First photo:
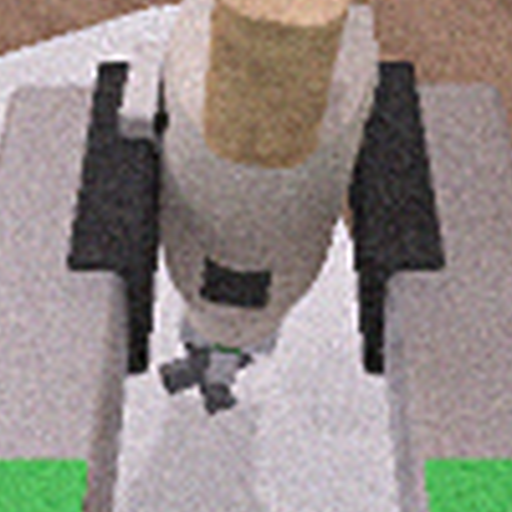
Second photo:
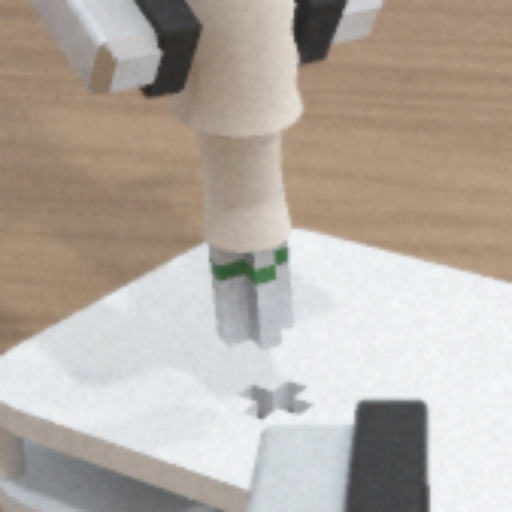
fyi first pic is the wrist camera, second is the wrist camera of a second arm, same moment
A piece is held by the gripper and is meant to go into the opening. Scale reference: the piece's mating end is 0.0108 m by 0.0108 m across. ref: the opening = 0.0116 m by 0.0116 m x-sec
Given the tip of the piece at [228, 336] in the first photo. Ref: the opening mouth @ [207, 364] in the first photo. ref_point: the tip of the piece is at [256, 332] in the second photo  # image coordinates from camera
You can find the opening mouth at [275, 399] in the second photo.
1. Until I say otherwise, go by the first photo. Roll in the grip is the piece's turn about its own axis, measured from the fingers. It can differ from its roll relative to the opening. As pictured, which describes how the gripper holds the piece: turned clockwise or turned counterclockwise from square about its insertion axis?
It's held turned clockwise from square.
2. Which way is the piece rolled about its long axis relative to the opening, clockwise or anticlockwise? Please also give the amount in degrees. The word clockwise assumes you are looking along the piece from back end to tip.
Clockwise, 28.8°
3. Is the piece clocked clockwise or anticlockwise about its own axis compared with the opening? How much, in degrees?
Clockwise, 28.8°
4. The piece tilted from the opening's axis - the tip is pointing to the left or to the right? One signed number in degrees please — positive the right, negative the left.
-3.7
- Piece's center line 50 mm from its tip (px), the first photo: [257, 150]
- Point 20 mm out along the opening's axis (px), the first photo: [203, 311]
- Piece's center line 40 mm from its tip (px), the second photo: [233, 80]
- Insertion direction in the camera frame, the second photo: [-0.02, 0.92, 0.40]
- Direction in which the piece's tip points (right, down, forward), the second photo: [0.02, 0.89, 0.45]
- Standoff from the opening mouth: 12 mm
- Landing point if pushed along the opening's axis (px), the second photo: [259, 404]
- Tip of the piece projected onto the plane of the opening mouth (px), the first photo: [229, 367]
